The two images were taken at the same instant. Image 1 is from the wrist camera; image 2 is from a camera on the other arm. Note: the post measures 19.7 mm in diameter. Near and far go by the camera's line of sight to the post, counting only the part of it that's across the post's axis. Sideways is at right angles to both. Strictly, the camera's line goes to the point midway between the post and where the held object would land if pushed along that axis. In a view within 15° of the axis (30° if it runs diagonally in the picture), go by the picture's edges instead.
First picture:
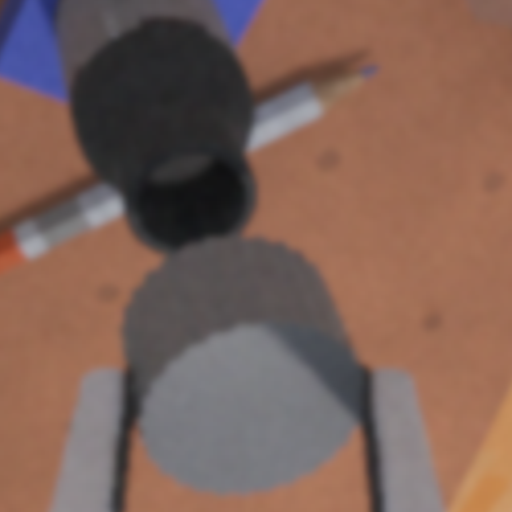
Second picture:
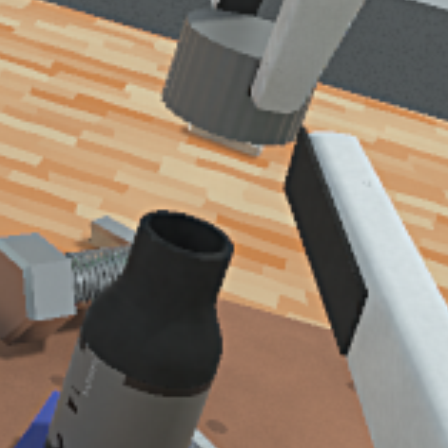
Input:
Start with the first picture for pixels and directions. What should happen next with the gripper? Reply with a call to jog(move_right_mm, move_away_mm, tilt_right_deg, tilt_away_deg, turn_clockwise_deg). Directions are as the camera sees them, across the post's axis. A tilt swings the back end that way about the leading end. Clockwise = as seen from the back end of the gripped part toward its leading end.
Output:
jog(0.4, 0.0, 0, 0, 0)
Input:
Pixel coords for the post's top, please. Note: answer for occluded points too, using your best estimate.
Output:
[192, 204]
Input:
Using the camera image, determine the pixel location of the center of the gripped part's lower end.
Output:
[226, 323]
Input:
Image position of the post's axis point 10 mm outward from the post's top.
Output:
[204, 244]
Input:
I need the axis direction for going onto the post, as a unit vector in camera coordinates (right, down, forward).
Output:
[-0.21, -0.63, 0.75]
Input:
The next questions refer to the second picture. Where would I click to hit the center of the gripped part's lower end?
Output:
[229, 114]
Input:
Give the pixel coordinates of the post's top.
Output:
[187, 233]
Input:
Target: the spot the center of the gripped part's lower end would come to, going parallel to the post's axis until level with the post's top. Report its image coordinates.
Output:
[188, 233]
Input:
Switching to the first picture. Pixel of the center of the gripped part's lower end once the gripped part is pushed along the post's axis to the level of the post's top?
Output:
[189, 205]
